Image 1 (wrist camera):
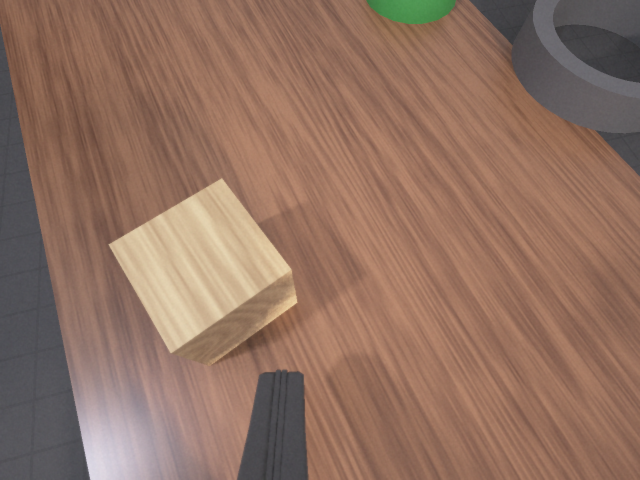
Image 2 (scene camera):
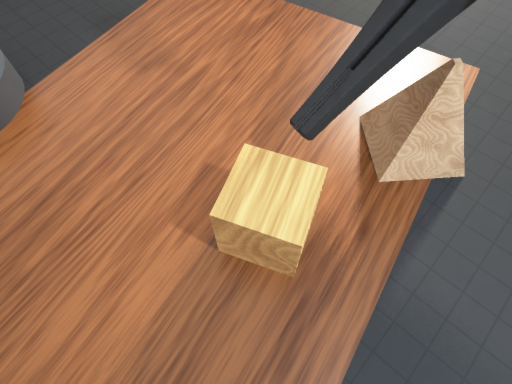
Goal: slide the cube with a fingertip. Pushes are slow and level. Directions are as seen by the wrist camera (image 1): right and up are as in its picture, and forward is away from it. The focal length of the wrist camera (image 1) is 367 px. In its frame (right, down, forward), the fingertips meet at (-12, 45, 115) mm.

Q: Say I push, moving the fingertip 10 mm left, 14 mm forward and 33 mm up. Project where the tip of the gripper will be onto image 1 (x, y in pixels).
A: (258, 274)

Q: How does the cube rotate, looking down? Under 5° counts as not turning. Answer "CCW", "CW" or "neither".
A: CCW
